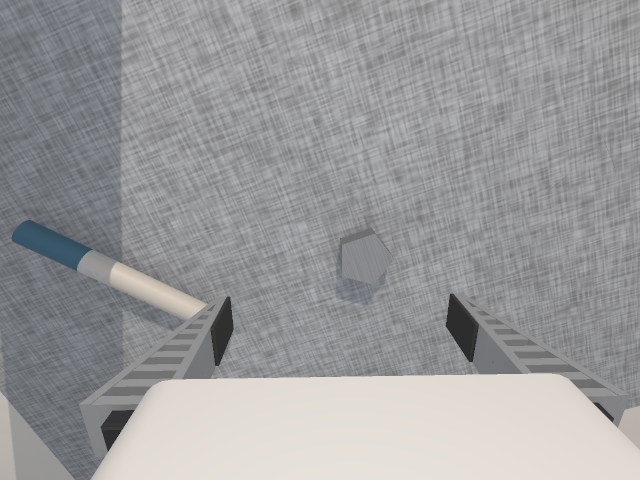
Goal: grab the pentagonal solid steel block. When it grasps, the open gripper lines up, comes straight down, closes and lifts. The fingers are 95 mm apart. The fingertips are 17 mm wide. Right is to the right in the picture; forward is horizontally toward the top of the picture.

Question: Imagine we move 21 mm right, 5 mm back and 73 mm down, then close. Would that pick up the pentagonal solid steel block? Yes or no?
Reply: Yes
